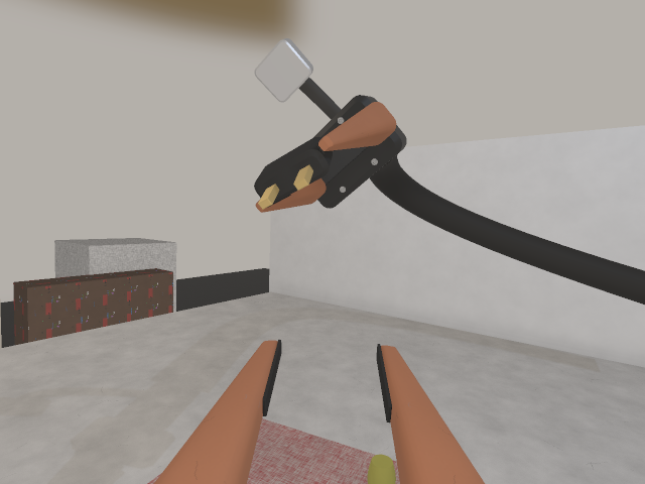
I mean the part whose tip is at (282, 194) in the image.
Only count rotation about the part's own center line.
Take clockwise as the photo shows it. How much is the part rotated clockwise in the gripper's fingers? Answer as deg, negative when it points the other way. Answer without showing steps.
14
